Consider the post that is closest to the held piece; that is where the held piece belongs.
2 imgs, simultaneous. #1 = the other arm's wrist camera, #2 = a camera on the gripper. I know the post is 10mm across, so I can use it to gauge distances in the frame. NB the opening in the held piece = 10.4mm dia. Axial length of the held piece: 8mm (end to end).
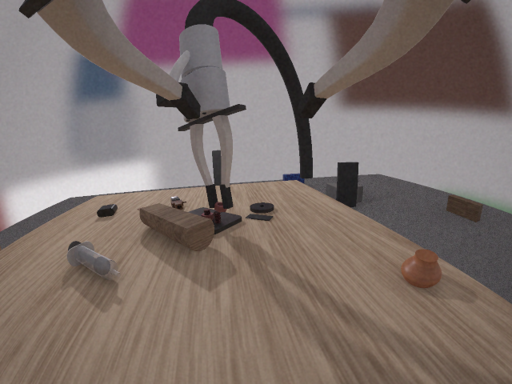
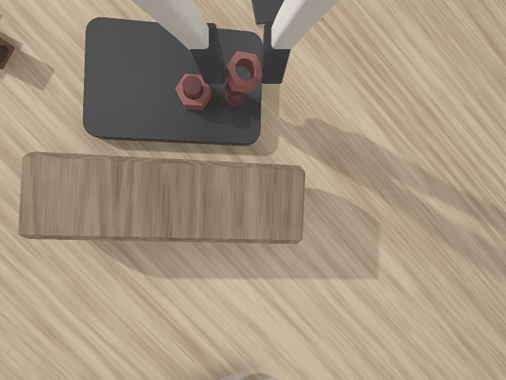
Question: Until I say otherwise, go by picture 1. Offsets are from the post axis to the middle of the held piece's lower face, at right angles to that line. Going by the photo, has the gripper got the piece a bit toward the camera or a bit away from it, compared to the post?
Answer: A bit away from the camera, 1.2 mm.
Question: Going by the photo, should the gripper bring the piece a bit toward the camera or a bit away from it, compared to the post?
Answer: A bit toward the camera, 1.2 mm.
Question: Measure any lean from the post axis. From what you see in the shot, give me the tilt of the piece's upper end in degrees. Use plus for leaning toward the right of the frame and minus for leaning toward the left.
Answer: 7.6°
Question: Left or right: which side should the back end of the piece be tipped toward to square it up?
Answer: Left
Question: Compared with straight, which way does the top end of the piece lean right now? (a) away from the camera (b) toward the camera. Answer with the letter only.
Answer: b
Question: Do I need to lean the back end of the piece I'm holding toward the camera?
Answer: No.
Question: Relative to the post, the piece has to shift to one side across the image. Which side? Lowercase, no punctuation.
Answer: left
